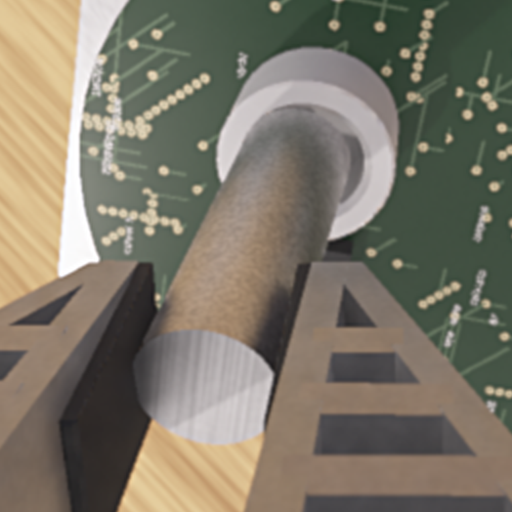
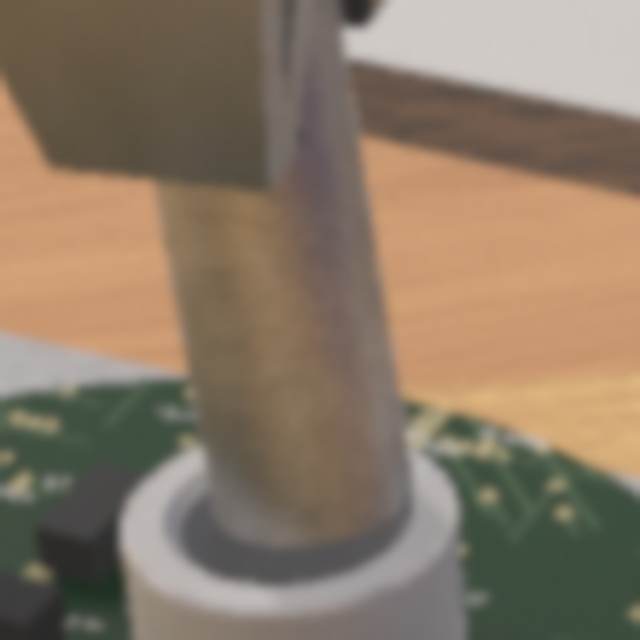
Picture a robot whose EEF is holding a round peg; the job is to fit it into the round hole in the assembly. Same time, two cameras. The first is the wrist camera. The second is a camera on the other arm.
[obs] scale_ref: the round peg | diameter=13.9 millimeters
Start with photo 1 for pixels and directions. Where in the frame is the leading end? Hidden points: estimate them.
(296, 156)
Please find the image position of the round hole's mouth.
(305, 164)
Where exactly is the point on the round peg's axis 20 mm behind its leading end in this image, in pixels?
(259, 251)
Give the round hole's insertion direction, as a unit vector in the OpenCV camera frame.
[0.03, -0.36, 0.93]
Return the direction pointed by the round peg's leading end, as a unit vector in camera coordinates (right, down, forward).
[0.11, -0.45, 0.88]
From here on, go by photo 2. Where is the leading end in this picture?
(313, 495)
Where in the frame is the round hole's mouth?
(287, 513)
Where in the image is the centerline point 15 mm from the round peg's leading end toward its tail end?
(279, 298)
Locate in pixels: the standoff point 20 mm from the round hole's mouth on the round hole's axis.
(262, 262)
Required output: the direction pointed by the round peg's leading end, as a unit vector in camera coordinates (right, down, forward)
[0.20, 0.86, 0.47]
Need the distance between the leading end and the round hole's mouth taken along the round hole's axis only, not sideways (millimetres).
1.1
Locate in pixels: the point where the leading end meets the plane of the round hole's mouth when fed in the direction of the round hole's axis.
(314, 508)
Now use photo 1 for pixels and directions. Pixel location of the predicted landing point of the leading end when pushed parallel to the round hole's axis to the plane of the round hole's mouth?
(297, 153)
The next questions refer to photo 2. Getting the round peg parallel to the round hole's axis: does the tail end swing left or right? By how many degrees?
4 deg right
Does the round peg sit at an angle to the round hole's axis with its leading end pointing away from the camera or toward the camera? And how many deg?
6 deg toward
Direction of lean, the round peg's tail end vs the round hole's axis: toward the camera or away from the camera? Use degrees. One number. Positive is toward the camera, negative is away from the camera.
-6
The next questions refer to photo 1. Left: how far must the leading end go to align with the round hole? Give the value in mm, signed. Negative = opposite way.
-1.4
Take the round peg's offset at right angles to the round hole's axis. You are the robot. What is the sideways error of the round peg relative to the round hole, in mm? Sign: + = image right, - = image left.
-1.4 mm
